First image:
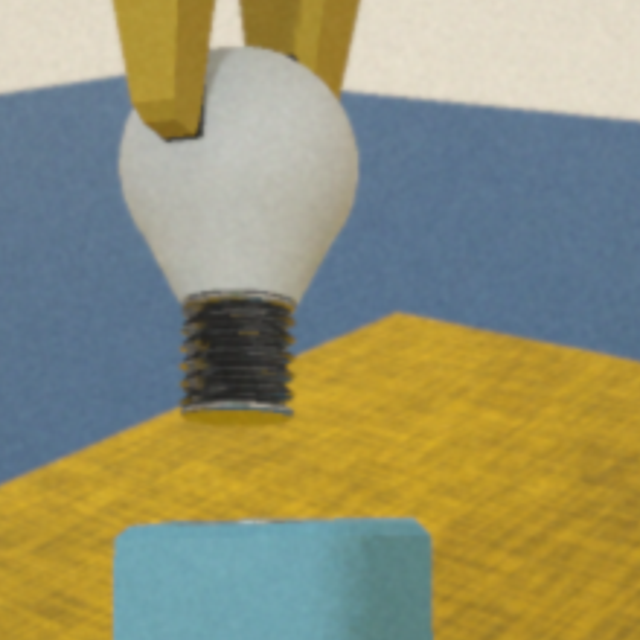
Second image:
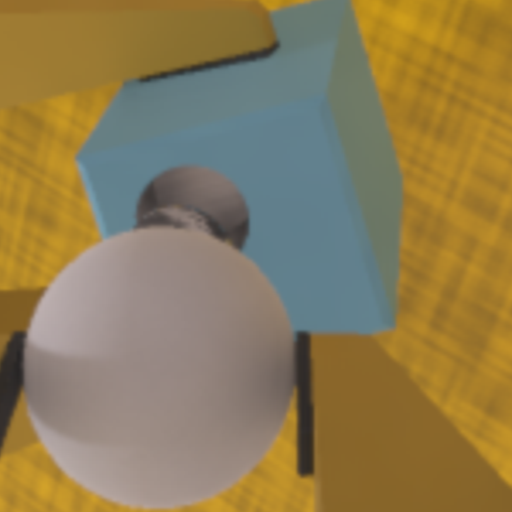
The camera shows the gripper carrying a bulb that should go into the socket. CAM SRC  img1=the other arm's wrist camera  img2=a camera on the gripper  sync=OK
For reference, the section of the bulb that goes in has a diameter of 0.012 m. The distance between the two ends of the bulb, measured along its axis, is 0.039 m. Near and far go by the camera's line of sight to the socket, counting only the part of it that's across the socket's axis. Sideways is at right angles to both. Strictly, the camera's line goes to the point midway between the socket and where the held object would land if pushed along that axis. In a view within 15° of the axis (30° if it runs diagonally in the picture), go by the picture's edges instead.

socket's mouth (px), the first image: (239, 522)
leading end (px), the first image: (237, 418)
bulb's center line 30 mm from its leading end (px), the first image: (240, 137)
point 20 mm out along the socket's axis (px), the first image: (238, 325)
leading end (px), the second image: (178, 255)
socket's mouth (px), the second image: (192, 220)
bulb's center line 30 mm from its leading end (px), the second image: (157, 381)
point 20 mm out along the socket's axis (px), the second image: (163, 293)
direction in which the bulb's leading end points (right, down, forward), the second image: [-0.01, -0.19, 0.98]
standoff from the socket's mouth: 10.5 mm
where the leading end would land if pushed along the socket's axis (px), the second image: (192, 218)
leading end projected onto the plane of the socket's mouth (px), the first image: (237, 522)
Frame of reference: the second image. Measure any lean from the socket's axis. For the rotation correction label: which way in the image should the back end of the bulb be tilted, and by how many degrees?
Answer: Left, 5°
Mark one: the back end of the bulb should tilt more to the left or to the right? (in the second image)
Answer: left
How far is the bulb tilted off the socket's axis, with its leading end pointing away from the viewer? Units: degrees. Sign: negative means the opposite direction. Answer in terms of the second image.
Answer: 3
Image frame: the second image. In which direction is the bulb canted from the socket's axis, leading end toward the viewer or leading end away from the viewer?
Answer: away
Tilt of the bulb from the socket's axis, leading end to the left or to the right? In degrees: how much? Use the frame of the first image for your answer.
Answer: left, 1 degree
